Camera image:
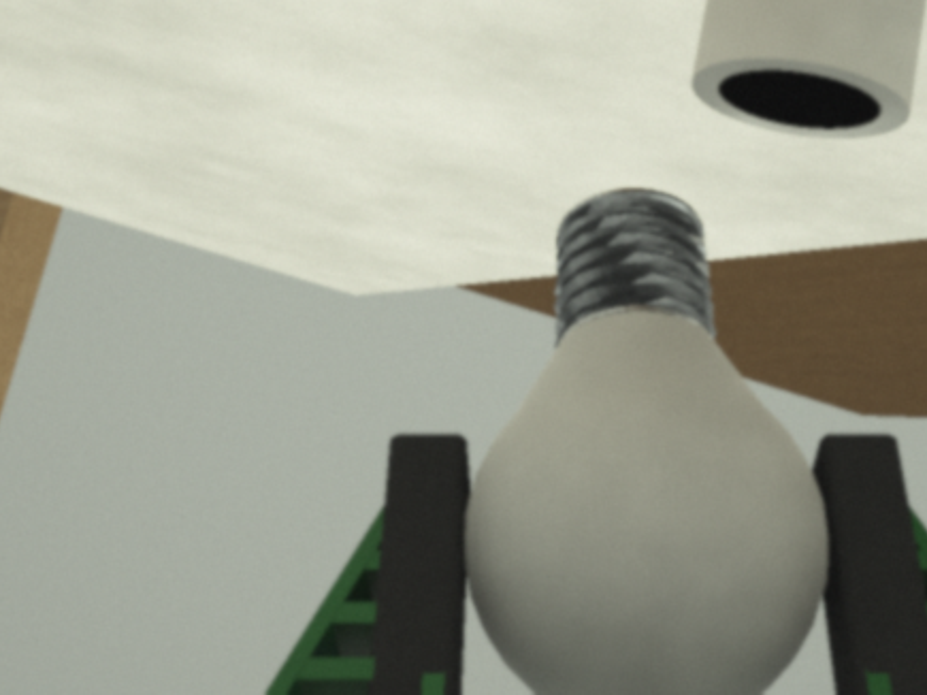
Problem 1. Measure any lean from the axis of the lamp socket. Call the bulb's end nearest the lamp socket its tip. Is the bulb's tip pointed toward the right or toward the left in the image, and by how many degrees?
Toward the left, 12°

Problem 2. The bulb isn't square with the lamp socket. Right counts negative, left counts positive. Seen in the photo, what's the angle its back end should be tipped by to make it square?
12°

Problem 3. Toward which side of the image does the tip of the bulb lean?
Left

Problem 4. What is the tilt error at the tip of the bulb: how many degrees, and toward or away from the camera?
26° away from the camera

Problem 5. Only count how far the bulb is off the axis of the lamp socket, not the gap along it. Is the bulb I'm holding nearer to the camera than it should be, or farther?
It's farther than it should be.

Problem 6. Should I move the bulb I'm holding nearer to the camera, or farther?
I should move it nearer.

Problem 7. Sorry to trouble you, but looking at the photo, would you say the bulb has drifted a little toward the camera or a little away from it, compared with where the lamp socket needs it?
away

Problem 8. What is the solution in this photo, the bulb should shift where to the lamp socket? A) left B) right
B

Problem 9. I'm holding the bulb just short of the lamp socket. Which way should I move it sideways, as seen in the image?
Right.

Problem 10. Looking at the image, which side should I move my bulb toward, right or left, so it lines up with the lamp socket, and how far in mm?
Right, 16 mm
